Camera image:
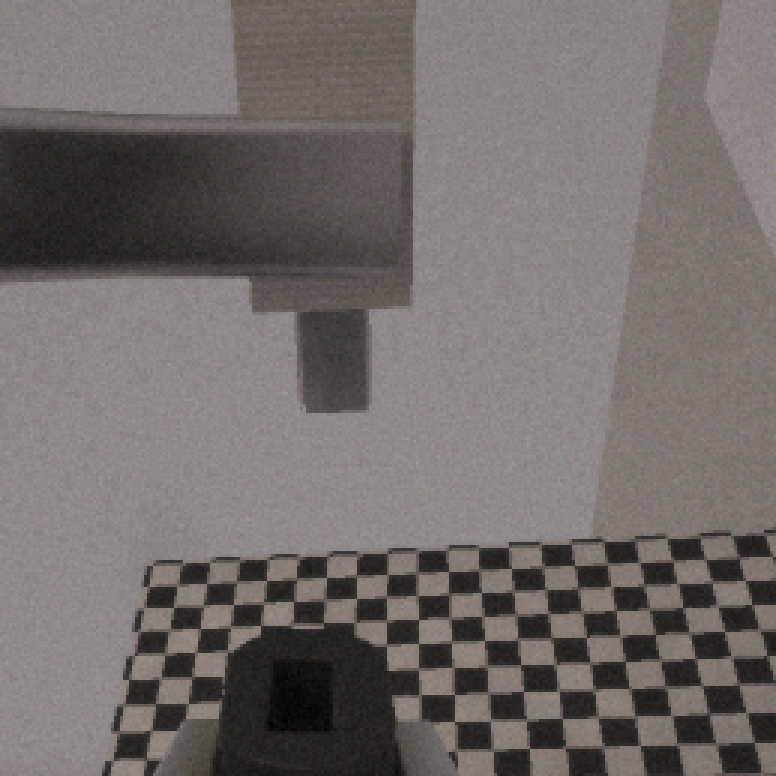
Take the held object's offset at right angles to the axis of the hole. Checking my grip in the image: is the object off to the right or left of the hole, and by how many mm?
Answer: Right, 2.7 mm

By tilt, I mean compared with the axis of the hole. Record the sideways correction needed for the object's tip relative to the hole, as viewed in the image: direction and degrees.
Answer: Left, 3°
